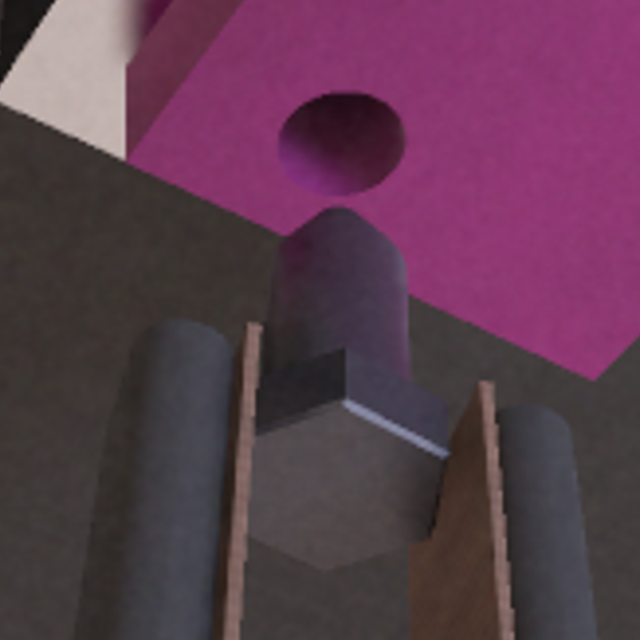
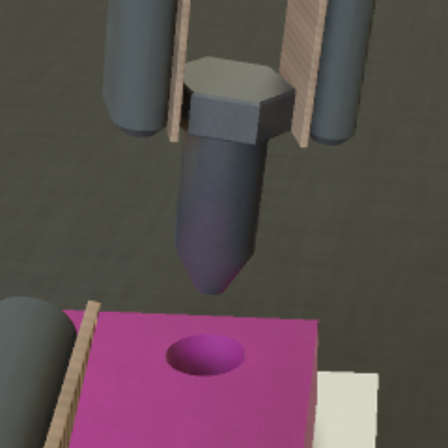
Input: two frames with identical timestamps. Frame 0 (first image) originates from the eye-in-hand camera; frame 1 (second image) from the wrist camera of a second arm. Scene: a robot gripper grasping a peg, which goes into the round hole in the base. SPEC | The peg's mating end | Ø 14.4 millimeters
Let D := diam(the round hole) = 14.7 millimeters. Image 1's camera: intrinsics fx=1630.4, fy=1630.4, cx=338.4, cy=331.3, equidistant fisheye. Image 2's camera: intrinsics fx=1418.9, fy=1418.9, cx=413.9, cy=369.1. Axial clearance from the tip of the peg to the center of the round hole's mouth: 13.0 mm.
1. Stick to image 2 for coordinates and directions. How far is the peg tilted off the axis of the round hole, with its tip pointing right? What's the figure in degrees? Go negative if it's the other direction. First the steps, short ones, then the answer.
Tip at (209, 288)
30 mm back along its center line: (226, 132)
If it were straight, that would be at (204, 132)
The difference has a component of 22.0 px right
At about 5.95 px/mm, that's 22.0 / 5.95 = 3.7 mm
Its back end leans asin(3.7 / 30) = 7° that way, so its tip points left
Answer: -7
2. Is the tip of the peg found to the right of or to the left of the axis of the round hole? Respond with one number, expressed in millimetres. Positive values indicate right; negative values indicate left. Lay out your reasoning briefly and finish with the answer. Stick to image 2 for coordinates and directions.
Tip at (209, 288), round hole at (205, 354)
Gap along the axis ≈ 13.0 mm
Pushed straight in, it lands at (211, 349)
Its miss has a component of 6.1 px right
Scale that way ≈ 5.47 px/mm
Offset = 6.1 / 5.47 = 1.1 mm
Answer: +1.1
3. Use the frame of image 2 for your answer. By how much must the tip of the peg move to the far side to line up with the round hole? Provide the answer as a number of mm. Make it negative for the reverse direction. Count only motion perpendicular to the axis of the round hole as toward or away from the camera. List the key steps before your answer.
Image 2: tip at (209, 288), round hole at (205, 354)
Image 1: tip at (338, 225), round hole at (341, 145)
Let g be the gap along the axis, d the offset away from image 2's camera, and s the offset to the right in image 2
s ≈ 1.1 mm
In image 2 it looks 12.0 mm out along the axis: 0.85 g + 0.52 d = 12.0
In image 1 it looks -2.0 mm across the axis (right is positive): -0.58 d - 0.81 s = -2.0
Solving: g = 12.9 mm, d = 1.9 mm
Answer: -1.9
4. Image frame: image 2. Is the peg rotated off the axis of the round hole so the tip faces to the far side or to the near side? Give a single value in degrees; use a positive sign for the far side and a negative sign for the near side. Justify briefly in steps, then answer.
Tip at (209, 288)
30 mm back along its center line: (226, 132)
If it were straight, that would be at (204, 132)
The difference has a component of 1.1 px to the far side
At about 2.32 px/mm, that's 1.1 / 2.32 = 0.5 mm
Its back end leans asin(0.5 / 30) = 1° that way, so its tip points to the near side
Answer: -1
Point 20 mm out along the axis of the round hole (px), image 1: (362, 258)
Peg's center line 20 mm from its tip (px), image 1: (336, 348)
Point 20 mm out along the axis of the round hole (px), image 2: (202, 258)
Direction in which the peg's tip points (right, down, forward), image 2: [-0.17, 0.85, 0.50]
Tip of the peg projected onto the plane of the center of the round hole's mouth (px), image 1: (325, 154)
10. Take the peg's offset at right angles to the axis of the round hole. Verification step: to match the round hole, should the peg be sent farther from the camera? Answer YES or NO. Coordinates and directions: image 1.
NO
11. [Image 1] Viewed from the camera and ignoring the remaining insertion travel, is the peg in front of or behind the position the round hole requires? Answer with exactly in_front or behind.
behind
